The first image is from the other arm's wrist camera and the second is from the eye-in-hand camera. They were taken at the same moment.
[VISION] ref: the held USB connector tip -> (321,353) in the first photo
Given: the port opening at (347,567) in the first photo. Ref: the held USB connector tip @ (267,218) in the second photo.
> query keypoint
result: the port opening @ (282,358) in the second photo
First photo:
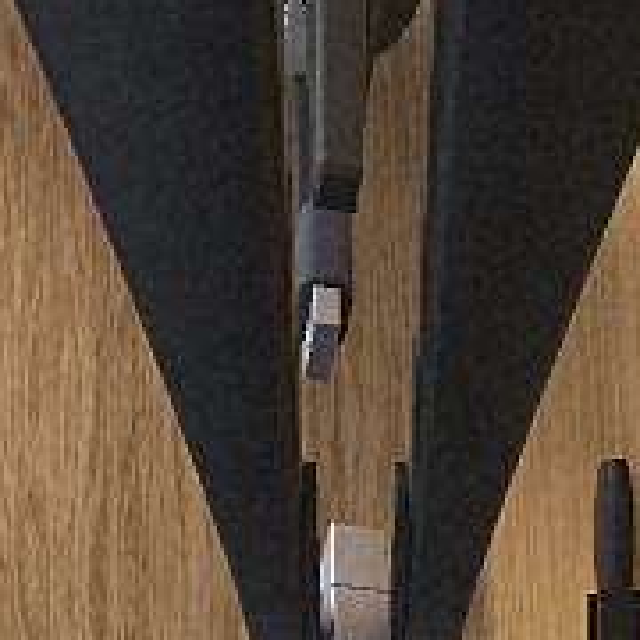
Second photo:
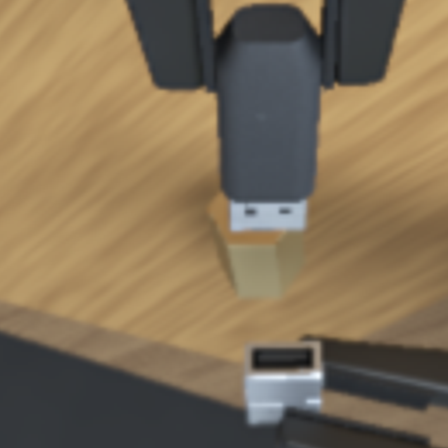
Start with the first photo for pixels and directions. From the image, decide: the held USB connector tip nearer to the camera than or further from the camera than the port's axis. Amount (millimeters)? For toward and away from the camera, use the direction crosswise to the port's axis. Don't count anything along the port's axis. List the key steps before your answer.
The first photo: leading end at (321,353), port at (347,567)
The second photo: leading end at (267,218), port at (282,358)
Let g be the gap along the axis, d the offset away from the first photo's camera, and s the offset to the right in the first photo
s ≈ -3.1 mm
In the first photo it looks 37.6 mm out along the axis: 0.64 g - 0.77 d - 0.01 s = 37.6
In the second photo it looks -2.0 mm across the axis (right is positive): -0.98 d + 0.19 s = -2.0
Solving: g = 60.4 mm, d = 1.4 mm
=> further, 1.4 mm

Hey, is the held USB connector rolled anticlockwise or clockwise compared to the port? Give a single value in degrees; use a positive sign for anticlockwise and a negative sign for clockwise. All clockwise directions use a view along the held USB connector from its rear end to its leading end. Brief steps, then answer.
Across its leading end, its midline runs from (308,351) to (333,355)
Matched to the port, that would run from (308,351) to (333,355)
So it's rolled about 0°
=> 0

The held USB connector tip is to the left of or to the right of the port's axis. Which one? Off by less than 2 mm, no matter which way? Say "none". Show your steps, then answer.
Leading end at (321,353), port at (347,567)
Gap along the axis ≈ 60.1 mm
Pushed straight in, it lands at (326,575)
Its miss has a component of 21.9 px to the left
Scale that way ≈ 6.95 px/mm
Offset = 21.9 / 6.95 = 3.2 mm
=> left

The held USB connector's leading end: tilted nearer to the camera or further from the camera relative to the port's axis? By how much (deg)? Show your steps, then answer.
Leading end at (321,353)
30 mm back along its center line: (322,266)
If it were straight, that would be at (319,269)
The difference has a component of 2.9 px nearer to the camera
At about 4.88 px/mm, that's 2.9 / 4.88 = 0.6 mm
Its rear end leans asin(0.6 / 30) = 1° that way, so its leading end points further from the camera
=> further, 1°

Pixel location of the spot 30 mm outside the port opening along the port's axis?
(342,445)

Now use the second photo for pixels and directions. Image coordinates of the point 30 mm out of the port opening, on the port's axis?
(281,289)

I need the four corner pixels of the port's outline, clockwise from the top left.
(251,348), (312,347), (313,369), (252,371)

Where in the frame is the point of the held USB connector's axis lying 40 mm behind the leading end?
(268,63)

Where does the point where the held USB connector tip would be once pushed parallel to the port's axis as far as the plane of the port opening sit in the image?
(272,372)

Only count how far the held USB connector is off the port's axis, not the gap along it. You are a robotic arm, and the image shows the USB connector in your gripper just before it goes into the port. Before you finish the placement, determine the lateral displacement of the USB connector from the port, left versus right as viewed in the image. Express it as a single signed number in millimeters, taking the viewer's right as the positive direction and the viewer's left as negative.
-2.0 mm

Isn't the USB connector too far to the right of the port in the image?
No

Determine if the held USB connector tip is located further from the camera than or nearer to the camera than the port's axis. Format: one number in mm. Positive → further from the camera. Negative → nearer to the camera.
-2.8
